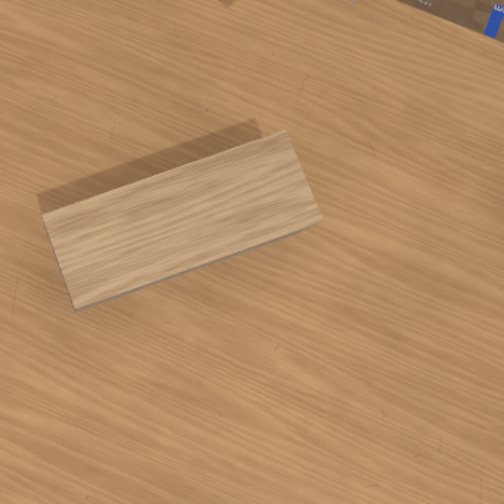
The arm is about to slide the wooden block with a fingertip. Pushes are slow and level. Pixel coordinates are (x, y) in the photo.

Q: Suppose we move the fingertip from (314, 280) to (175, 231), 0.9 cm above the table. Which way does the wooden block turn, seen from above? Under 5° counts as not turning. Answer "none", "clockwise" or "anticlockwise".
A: anticlockwise
